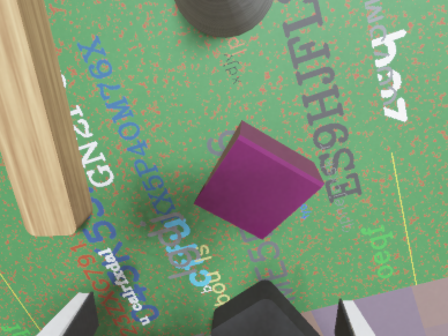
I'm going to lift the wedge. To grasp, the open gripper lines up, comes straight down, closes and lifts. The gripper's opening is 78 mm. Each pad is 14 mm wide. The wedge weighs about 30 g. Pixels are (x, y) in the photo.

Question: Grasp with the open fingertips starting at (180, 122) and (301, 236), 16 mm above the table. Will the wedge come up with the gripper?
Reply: Yes.
